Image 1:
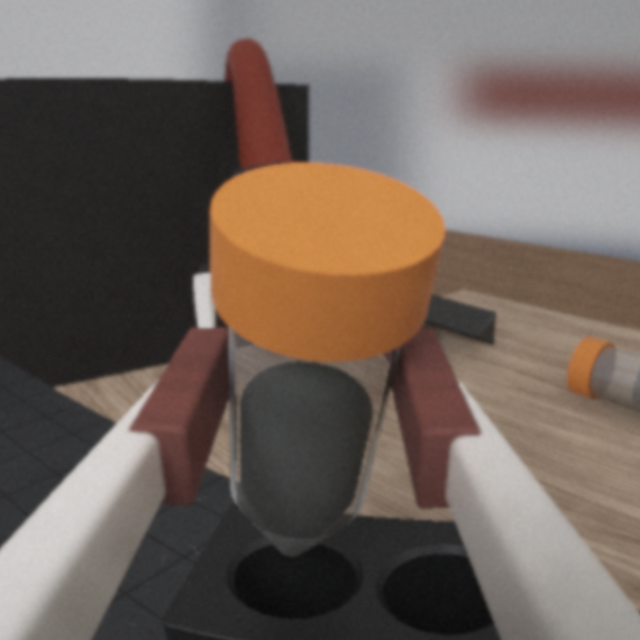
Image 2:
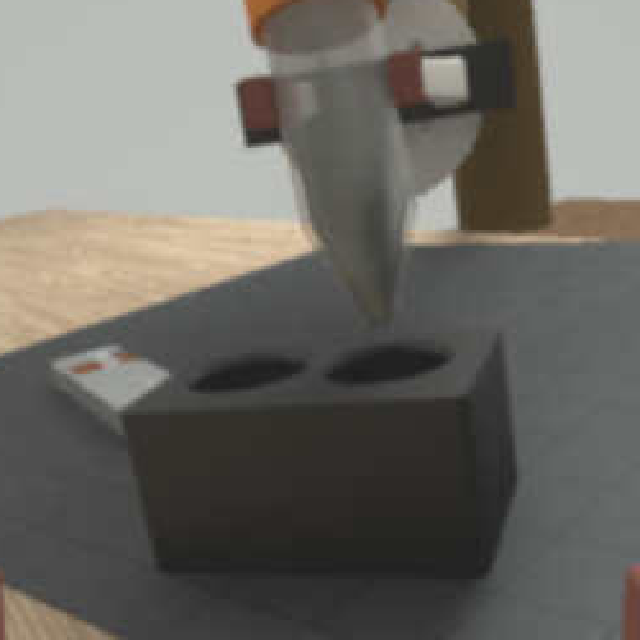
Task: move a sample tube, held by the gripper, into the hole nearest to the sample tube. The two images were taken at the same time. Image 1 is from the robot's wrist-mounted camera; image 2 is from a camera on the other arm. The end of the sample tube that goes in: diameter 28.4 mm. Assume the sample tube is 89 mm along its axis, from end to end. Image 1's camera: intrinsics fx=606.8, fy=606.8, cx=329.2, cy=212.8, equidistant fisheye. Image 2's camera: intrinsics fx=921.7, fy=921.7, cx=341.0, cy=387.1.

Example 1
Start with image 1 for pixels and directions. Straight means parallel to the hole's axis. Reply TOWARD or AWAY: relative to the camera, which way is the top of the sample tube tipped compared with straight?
TOWARD
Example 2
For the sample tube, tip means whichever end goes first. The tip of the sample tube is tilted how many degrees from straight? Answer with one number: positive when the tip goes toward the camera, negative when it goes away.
-20°
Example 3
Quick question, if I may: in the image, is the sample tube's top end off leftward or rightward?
It is off 4° rightward.
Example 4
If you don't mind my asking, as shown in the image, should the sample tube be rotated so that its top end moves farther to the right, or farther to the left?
Its top end should move 4° farther to the left.
